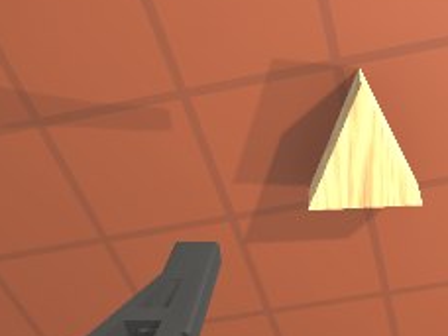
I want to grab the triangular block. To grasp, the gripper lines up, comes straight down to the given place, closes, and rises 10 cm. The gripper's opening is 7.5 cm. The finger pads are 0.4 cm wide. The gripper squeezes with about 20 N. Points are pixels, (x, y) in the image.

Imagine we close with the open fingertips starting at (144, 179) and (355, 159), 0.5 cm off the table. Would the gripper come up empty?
Yes
